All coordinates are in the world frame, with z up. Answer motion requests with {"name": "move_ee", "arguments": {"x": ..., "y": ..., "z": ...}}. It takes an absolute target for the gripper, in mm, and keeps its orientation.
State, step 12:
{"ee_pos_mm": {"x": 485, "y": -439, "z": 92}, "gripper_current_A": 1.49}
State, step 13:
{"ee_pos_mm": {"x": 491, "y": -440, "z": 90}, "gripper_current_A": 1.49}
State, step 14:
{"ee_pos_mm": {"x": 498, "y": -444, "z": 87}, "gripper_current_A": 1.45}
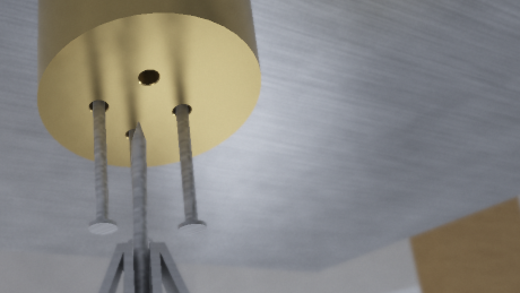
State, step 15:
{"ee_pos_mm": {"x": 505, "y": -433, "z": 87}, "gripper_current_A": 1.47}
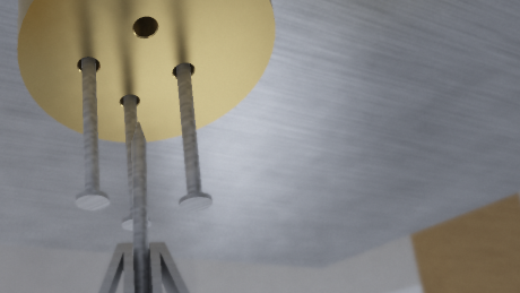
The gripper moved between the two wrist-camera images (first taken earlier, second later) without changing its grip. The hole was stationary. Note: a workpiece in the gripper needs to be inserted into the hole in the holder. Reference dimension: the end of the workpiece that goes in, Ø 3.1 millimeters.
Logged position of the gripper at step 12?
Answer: {"x": 485, "y": -439, "z": 92}
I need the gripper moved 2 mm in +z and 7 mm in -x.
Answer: {"name": "move_ee", "arguments": {"x": 498, "y": -433, "z": 89}}
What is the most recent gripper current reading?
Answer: 1.47 A
